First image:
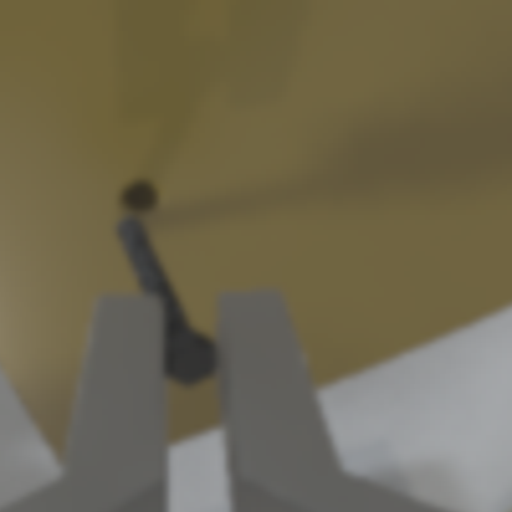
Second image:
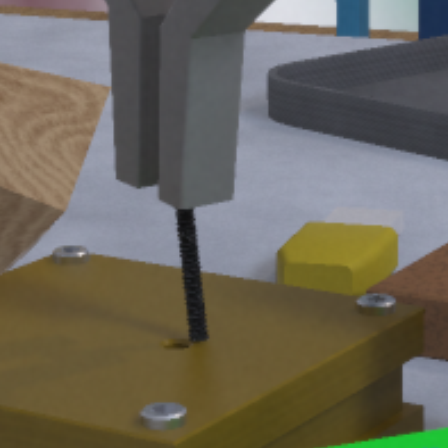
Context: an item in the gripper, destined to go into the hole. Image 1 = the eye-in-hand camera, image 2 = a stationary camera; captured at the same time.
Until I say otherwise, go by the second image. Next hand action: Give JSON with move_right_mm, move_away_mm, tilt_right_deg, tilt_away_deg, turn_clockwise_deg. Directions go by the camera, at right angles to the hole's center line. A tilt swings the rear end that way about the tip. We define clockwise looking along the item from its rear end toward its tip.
{"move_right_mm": -3.4, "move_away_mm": -0.5, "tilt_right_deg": 4, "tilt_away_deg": -6, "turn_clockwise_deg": 0}
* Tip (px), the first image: (128, 226)
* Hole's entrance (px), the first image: (142, 200)
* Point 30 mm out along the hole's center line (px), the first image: (178, 367)
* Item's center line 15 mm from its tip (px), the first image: (163, 302)
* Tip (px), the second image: (199, 340)
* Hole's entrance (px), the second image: (176, 343)
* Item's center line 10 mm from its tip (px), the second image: (191, 272)
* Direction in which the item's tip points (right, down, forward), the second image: [0.08, 0.95, 0.29]
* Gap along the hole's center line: 0 mm
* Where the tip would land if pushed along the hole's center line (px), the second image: (199, 342)
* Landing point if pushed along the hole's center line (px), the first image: (128, 225)

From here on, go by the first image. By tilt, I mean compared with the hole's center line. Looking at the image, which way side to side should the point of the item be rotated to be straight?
Right

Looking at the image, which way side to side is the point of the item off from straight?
Left
